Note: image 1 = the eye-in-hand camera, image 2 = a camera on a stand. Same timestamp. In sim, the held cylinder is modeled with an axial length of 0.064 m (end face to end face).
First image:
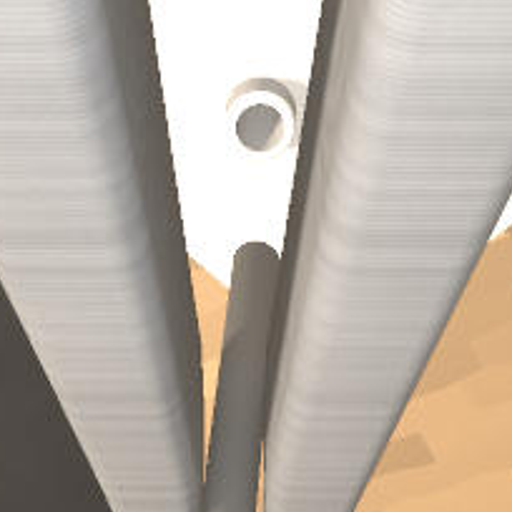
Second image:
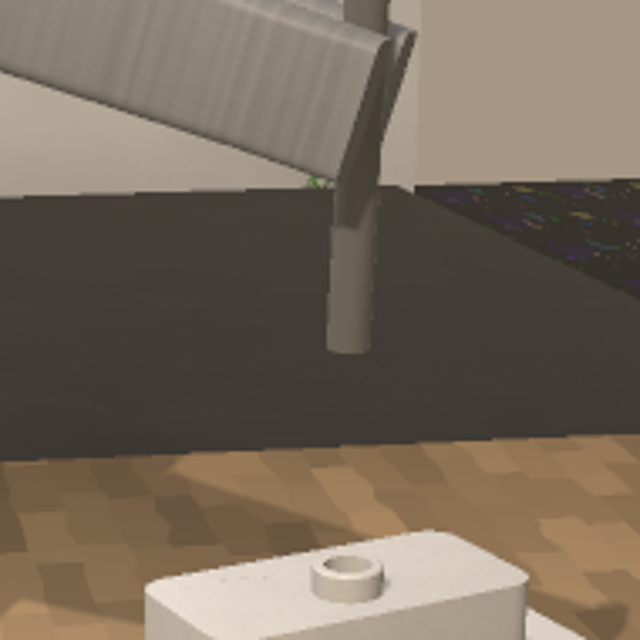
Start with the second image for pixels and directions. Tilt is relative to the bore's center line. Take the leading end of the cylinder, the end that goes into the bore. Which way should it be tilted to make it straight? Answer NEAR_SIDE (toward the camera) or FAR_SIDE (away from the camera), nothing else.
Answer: NEAR_SIDE
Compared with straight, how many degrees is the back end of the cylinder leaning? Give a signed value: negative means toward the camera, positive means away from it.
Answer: -3°
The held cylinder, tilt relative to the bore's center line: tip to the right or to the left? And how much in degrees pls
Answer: 1 deg left
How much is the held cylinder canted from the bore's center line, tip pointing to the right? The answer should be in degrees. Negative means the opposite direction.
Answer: -1
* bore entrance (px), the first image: [260, 128]
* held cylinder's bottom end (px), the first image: [256, 261]
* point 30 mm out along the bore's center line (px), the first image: [256, 239]
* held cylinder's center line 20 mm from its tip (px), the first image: [245, 357]
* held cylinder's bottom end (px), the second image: [348, 347]
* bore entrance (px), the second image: [348, 564]
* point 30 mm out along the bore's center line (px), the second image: [353, 389]
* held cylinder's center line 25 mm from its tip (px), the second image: [356, 195]
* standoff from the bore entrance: 0.037 m
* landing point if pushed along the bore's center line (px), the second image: [341, 563]
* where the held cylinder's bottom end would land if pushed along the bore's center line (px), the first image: [261, 121]
